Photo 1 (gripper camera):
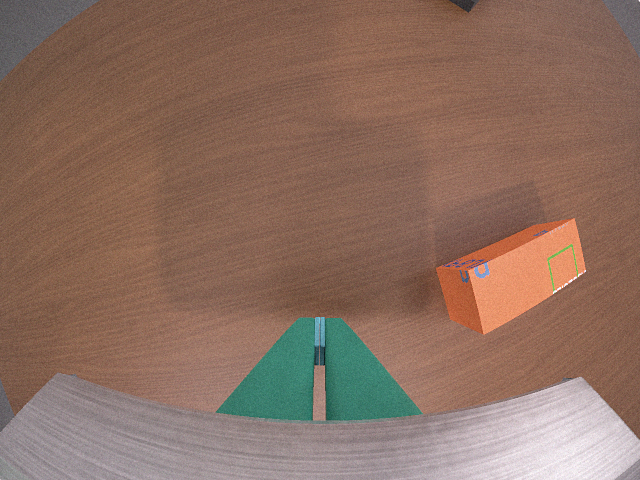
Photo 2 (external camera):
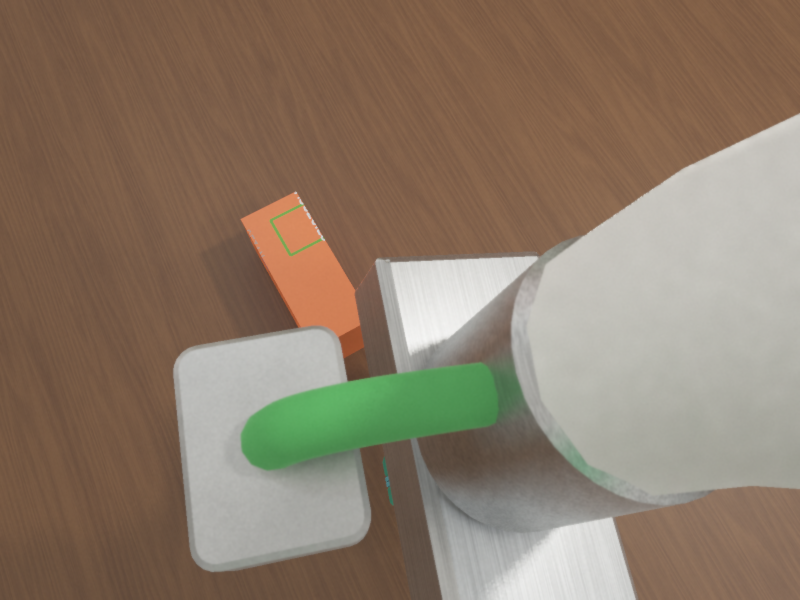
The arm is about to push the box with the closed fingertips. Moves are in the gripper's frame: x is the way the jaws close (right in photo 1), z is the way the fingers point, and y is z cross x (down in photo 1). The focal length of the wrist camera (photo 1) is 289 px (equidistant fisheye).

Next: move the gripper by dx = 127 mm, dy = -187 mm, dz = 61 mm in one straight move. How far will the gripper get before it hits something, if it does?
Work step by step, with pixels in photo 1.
Path of the gripper's tip: [319, 326] to [504, 12]
Height above the table: 15 mm to 18 mm
Nothing is in the way.
Answer: All the way
